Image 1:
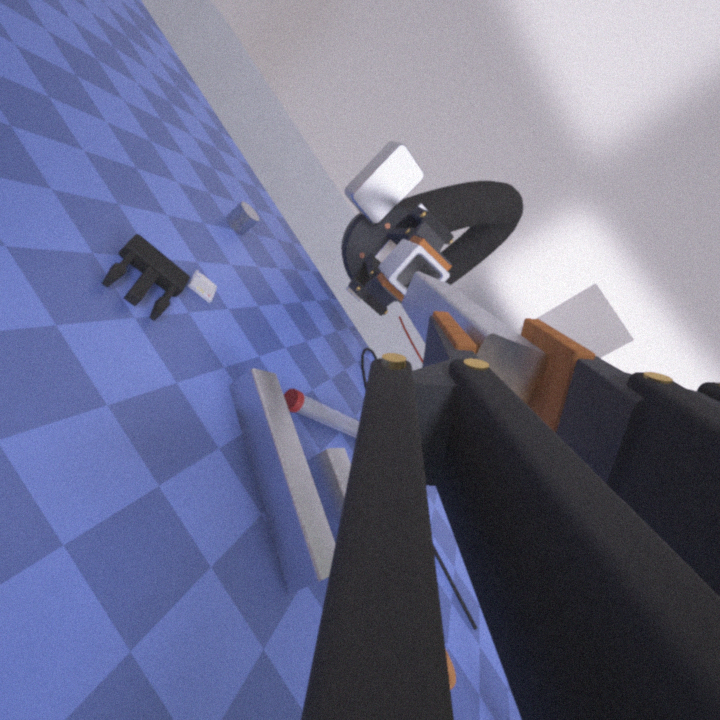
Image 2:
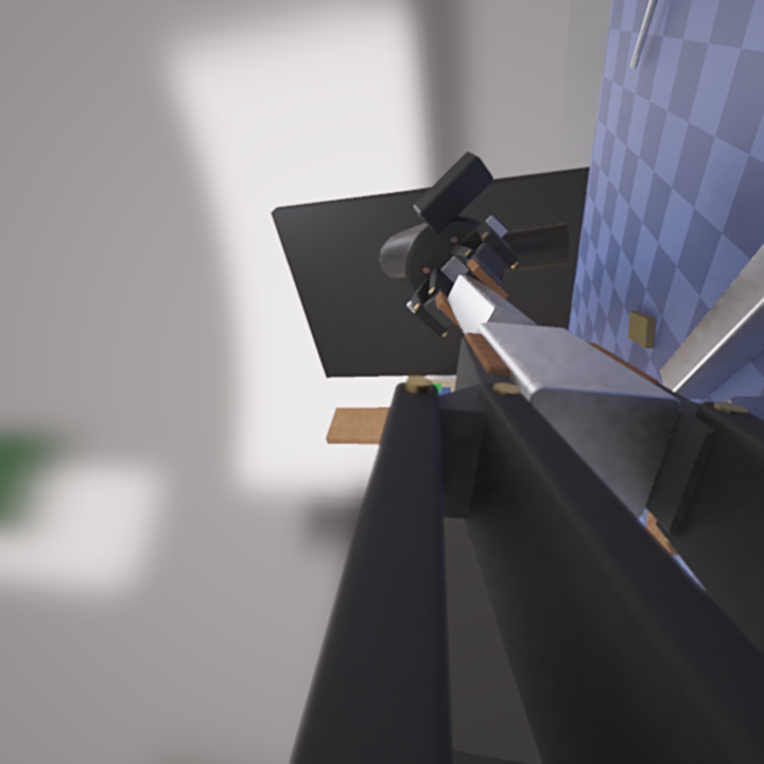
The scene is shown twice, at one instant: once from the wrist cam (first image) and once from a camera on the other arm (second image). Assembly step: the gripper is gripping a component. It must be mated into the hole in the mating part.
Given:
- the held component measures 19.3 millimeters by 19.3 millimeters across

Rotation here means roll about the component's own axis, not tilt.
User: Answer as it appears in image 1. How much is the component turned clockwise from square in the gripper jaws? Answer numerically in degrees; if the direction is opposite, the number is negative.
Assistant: +18
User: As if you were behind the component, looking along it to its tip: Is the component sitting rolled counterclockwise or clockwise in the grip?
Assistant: Clockwise
